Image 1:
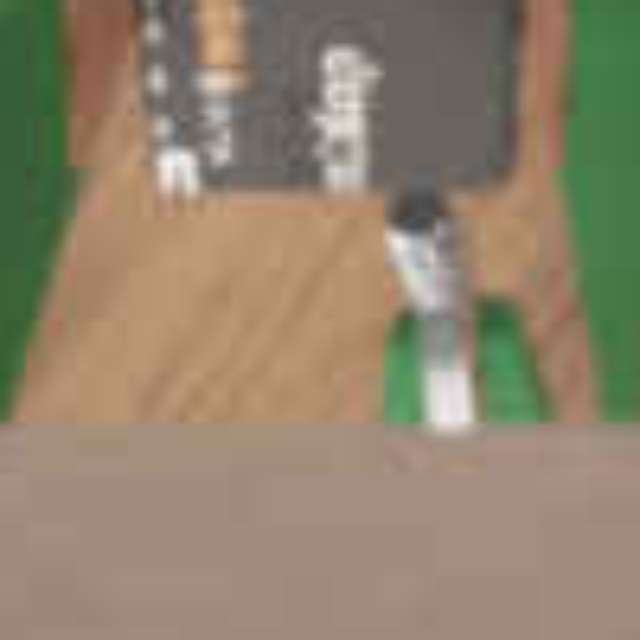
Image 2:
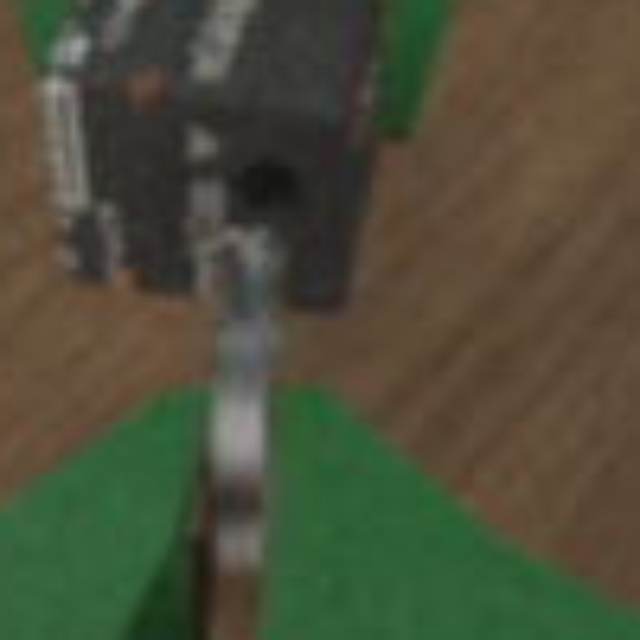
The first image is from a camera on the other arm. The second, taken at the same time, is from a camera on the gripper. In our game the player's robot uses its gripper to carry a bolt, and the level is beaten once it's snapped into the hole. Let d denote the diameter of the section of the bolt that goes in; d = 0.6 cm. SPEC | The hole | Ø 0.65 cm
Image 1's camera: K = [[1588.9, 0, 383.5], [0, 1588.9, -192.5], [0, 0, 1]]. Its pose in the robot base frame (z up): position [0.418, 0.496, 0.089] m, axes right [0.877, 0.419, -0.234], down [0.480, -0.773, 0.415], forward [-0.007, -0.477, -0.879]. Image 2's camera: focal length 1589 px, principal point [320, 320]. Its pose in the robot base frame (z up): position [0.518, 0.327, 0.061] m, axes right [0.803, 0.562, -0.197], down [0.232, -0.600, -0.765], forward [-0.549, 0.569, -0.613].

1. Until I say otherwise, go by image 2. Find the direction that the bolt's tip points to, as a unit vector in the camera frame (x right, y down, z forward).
[-0.02, -0.84, 0.54]

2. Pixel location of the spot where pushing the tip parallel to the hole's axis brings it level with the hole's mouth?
[268, 176]

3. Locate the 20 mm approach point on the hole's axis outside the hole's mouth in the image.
[225, 349]

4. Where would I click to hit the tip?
[247, 248]

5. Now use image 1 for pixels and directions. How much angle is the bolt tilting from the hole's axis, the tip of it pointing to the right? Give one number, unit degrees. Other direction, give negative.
-10

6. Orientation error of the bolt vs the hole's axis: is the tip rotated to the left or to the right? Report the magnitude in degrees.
10 degrees left

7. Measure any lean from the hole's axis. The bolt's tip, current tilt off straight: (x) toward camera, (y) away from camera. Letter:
x

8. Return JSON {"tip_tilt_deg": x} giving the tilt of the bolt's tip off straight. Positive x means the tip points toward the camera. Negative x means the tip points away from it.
{"tip_tilt_deg": 12}

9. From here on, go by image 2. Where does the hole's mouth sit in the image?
[270, 191]

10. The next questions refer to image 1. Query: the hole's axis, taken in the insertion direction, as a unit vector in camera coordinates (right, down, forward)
[0.00, -0.86, -0.51]

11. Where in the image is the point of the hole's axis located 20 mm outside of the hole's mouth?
[417, 281]

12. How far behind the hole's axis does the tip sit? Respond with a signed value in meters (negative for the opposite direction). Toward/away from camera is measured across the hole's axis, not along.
-0.0018

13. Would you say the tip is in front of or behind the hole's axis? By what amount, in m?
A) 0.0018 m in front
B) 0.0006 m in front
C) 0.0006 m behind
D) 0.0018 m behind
A

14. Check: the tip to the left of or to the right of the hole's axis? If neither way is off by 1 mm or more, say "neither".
neither

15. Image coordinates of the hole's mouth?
[419, 110]

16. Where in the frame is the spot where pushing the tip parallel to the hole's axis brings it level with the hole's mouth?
[418, 125]

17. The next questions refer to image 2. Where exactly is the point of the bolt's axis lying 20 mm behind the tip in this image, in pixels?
[246, 454]

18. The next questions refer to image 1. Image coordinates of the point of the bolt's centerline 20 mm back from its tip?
[453, 332]

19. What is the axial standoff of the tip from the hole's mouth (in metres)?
0.0097

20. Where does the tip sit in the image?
[416, 211]
